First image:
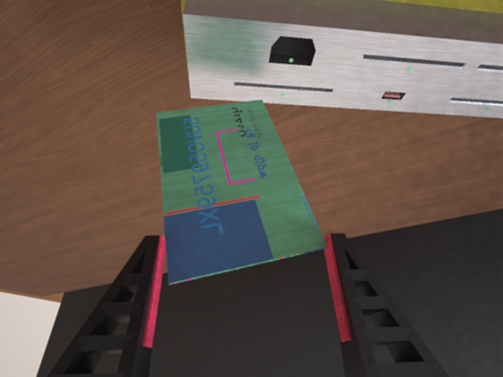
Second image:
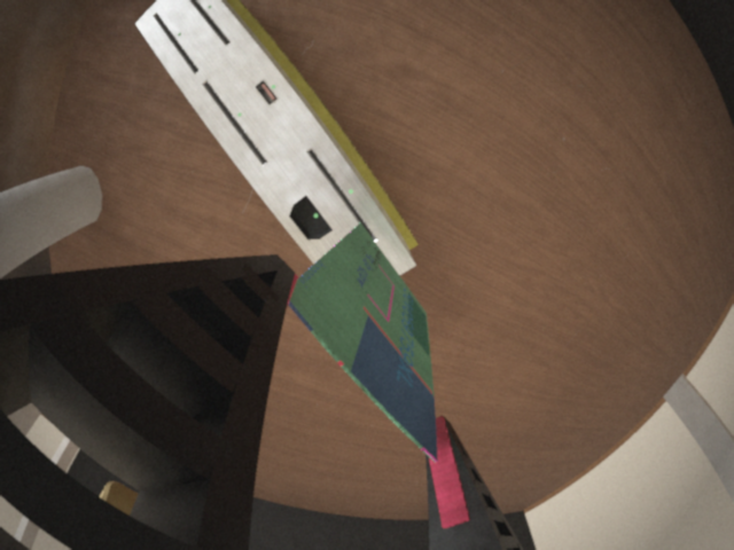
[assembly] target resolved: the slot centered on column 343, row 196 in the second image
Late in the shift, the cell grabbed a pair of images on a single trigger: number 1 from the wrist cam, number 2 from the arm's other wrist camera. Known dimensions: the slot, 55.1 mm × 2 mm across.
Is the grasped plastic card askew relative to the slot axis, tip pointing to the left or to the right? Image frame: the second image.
right
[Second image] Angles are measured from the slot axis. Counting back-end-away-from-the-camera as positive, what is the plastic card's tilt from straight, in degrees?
-9.1 degrees
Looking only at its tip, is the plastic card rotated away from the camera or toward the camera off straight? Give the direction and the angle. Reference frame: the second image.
Away from the camera, 9.1°
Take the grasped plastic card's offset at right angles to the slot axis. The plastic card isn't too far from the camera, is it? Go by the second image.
Yes, it is.
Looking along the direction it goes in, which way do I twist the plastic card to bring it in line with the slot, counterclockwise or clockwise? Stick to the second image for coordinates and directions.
Twist it 3.6° clockwise.
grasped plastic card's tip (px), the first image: [210, 106]
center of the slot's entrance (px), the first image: [284, 88]
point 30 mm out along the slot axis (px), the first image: [290, 126]
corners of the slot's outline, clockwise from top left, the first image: [235, 83], [332, 89], [331, 92], [235, 86]
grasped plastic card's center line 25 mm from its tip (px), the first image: [219, 139]
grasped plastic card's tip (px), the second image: [394, 269]
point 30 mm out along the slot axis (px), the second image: [339, 211]
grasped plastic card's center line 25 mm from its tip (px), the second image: [391, 289]
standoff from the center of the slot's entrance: 16 mm
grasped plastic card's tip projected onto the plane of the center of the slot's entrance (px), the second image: [390, 256]
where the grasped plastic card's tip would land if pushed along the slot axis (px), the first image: [212, 86]
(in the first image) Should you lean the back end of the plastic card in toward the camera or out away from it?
away
